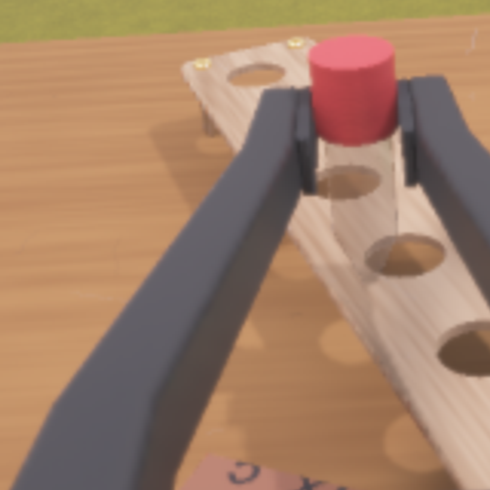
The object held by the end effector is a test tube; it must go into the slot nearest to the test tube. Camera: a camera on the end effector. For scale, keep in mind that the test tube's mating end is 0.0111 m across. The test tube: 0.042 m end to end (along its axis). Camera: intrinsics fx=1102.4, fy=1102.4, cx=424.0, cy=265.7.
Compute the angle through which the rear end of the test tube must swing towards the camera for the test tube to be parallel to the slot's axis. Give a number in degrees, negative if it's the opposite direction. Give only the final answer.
0
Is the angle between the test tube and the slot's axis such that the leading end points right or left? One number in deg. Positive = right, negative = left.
-1
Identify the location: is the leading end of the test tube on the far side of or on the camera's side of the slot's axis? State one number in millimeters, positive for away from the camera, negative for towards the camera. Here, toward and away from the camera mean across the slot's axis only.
-7.2
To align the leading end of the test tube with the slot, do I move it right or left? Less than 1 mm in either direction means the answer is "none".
right
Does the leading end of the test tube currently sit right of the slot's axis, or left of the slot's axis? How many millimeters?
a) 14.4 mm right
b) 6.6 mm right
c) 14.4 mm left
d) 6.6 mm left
d
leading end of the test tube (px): x=369, y=279
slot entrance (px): x=404, y=254
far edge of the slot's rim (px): x=402, y=233
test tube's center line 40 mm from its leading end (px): x=352, y=65
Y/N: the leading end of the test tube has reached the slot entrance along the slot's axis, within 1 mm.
yes
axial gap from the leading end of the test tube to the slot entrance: 0.2 mm
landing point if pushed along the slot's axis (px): x=369, y=280
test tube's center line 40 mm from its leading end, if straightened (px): x=348, y=65
